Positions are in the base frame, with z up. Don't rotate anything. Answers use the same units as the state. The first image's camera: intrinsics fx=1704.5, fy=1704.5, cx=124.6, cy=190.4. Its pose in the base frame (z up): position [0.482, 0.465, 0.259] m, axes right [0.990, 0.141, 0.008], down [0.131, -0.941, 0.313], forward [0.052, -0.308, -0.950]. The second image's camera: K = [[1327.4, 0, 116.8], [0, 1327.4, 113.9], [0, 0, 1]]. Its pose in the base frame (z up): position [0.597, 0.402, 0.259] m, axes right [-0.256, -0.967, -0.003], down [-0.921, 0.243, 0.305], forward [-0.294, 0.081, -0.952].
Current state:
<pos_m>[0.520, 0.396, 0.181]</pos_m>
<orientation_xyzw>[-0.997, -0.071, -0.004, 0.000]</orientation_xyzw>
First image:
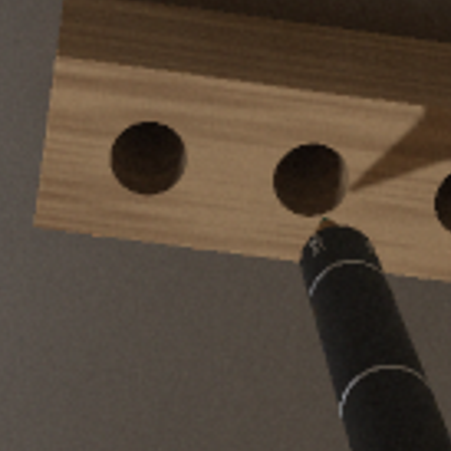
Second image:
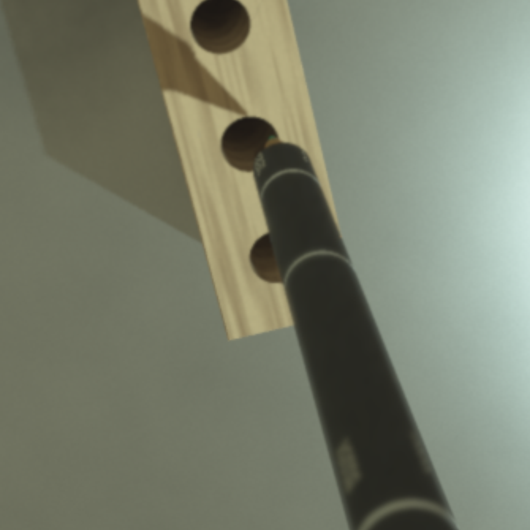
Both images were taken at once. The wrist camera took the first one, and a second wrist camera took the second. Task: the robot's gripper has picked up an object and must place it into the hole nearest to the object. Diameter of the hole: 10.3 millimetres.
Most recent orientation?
[-0.997, -0.071, -0.004, 0.000]
